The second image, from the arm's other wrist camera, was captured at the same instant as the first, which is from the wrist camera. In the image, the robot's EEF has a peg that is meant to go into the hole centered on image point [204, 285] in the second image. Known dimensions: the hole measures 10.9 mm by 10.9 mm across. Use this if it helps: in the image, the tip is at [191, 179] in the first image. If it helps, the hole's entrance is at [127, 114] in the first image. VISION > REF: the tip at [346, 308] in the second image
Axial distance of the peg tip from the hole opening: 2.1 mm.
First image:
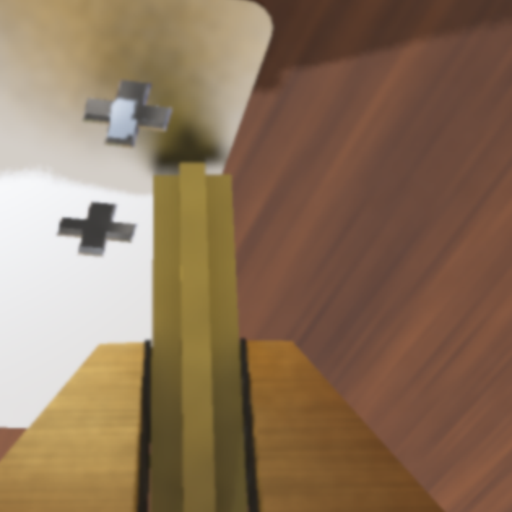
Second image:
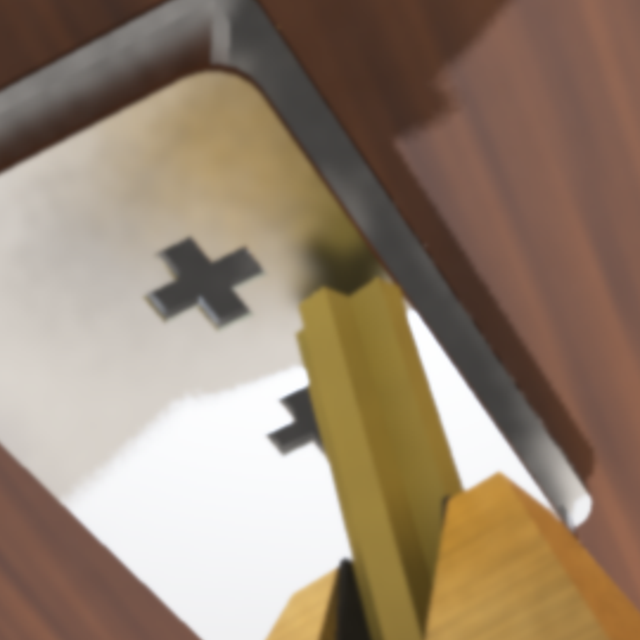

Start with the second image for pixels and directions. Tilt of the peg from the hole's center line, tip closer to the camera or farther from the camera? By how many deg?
18 degrees closer
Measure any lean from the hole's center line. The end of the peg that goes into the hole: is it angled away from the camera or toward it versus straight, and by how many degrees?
Toward the camera, 18°
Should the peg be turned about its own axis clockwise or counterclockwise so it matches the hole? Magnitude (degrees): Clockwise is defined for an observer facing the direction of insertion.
15 degrees clockwise
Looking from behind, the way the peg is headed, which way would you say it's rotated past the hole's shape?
Counterclockwise.
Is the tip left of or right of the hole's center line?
right
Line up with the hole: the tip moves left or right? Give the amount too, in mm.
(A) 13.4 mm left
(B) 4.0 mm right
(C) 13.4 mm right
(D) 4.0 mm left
A
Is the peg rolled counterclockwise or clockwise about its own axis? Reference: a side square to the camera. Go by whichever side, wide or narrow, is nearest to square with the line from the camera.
counterclockwise
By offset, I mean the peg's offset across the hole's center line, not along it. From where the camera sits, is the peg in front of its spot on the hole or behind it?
behind
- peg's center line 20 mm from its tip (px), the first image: [194, 325]
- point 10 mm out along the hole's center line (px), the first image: [130, 167]
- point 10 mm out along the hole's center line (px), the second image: [201, 358]
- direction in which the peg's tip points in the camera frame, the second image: [-0.27, -0.73, 0.63]
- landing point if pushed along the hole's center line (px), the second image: [345, 294]
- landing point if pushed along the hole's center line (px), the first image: [190, 168]
